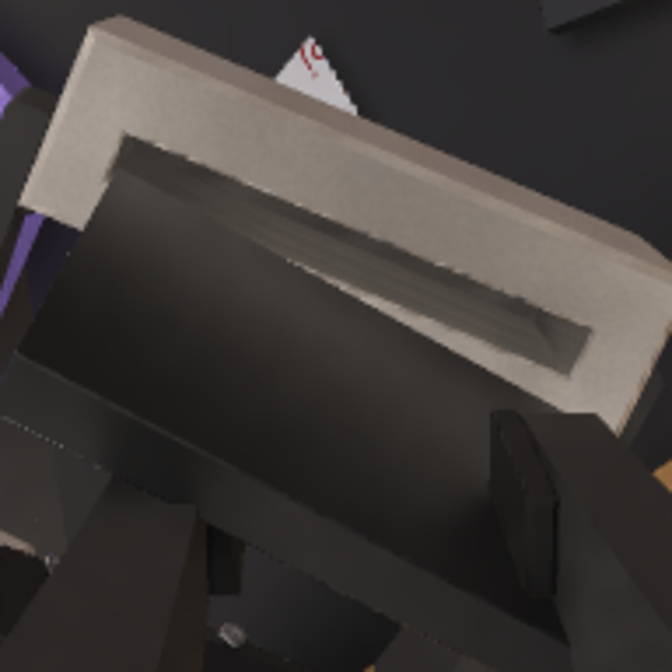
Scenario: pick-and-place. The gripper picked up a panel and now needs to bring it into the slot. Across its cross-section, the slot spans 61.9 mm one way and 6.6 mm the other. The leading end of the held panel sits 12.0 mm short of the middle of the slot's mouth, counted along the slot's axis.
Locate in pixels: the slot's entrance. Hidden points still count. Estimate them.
[350, 257]
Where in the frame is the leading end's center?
[344, 311]
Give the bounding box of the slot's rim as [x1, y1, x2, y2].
[104, 133, 593, 378]
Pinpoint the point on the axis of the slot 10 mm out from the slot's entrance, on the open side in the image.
[354, 280]
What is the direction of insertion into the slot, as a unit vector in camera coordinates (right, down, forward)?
[0.01, -0.14, 0.99]
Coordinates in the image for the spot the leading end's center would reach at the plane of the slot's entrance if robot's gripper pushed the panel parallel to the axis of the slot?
[340, 281]
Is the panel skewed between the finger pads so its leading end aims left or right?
Left
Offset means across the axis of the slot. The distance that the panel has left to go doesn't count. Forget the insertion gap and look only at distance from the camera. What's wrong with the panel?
Too far from the camera.
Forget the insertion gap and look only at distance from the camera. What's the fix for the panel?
Move it toward the camera.
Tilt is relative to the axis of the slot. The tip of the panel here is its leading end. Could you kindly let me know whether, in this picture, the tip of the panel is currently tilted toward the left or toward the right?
The tip is tilted toward the left.
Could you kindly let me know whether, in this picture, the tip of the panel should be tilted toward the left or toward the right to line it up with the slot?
The tip should be tilted toward the right.
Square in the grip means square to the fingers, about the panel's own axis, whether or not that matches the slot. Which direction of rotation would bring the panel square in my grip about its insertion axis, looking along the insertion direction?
Counterclockwise
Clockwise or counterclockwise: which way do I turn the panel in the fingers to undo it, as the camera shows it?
counterclockwise
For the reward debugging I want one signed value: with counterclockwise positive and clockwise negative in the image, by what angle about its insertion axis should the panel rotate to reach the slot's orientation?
7°
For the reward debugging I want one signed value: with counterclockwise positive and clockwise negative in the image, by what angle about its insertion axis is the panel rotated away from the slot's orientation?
-7°
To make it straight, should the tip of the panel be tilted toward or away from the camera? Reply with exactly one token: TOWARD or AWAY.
AWAY
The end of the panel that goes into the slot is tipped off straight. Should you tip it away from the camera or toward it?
away
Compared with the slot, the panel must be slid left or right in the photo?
Right
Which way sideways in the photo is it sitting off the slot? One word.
left
